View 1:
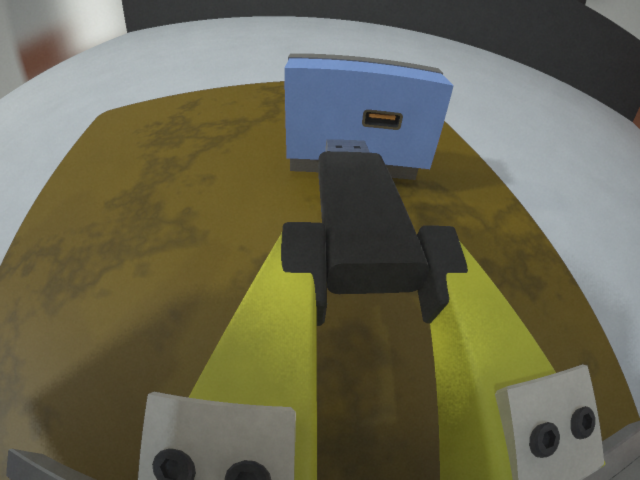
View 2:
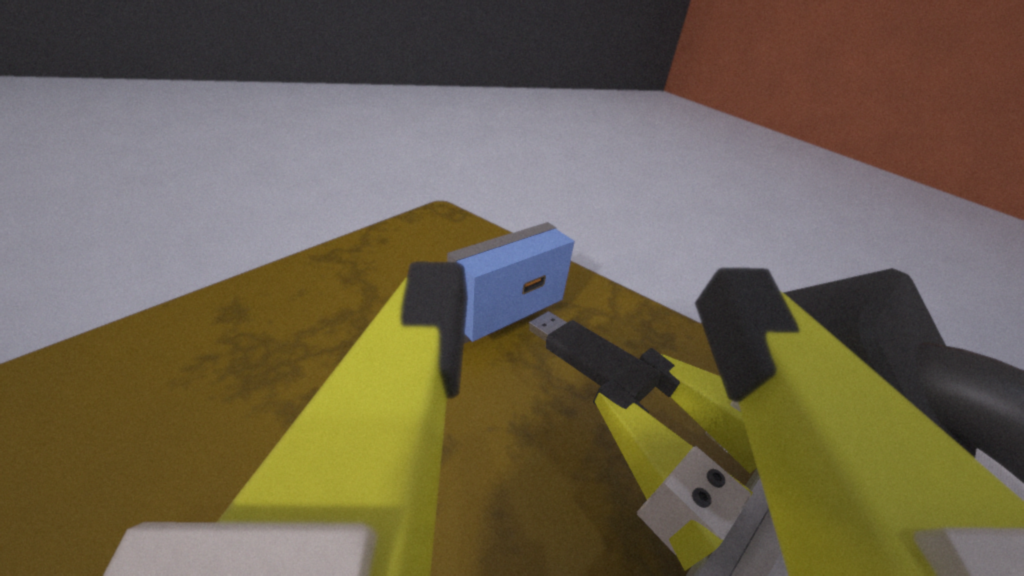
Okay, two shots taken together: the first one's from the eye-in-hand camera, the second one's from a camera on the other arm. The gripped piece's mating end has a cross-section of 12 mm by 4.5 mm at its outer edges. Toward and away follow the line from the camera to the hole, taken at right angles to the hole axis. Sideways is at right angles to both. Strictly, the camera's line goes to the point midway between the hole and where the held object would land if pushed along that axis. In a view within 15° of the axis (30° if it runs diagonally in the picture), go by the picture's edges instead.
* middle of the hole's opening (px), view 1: (382, 119)
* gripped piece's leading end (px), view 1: (345, 146)
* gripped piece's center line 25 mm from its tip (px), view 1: (356, 188)
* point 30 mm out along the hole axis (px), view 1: (396, 165)
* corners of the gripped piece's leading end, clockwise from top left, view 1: (326, 138), (365, 140), (363, 153), (325, 152)
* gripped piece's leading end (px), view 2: (538, 320)
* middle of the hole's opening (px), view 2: (534, 284)
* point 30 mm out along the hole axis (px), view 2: (578, 320)
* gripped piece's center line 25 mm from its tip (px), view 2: (583, 349)
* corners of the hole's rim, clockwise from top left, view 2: (524, 284), (544, 276), (543, 284), (523, 293)
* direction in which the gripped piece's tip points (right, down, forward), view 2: [-0.67, -0.40, 0.62]
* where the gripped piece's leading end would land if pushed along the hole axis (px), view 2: (511, 296)
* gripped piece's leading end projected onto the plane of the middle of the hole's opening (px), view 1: (343, 118)
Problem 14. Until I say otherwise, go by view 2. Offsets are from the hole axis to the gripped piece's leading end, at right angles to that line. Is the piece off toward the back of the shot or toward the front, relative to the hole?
Toward the front
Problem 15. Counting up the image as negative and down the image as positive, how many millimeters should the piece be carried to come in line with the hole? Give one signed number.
-11.3 mm
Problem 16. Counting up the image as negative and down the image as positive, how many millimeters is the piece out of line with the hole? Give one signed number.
+11.3 mm
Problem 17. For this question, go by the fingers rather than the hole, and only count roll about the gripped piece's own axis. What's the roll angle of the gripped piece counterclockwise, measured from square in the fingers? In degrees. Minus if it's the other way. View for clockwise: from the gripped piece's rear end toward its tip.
0
